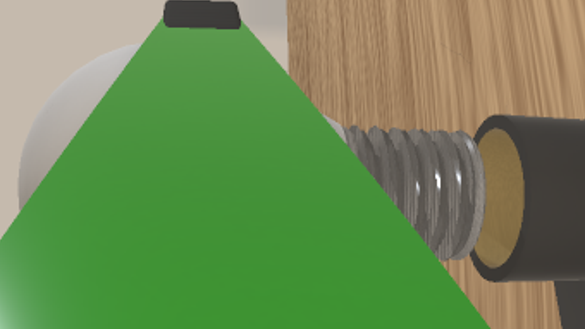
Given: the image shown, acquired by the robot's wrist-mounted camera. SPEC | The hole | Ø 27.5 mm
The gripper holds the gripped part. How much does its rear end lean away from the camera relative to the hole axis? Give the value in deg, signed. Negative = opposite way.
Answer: 0

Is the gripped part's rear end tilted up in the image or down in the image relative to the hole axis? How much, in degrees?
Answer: 0°
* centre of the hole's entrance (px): (493, 198)
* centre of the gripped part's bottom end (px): (462, 196)
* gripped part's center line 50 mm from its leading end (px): (206, 188)
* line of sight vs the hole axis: 65°
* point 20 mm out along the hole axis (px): (399, 196)
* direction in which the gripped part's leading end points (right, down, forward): [1.00, 0.03, -0.01]
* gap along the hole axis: 7.0 mm
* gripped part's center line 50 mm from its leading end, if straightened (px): (206, 189)
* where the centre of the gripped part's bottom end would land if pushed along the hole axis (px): (493, 196)
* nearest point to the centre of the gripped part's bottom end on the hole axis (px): (461, 197)
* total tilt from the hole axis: 0°
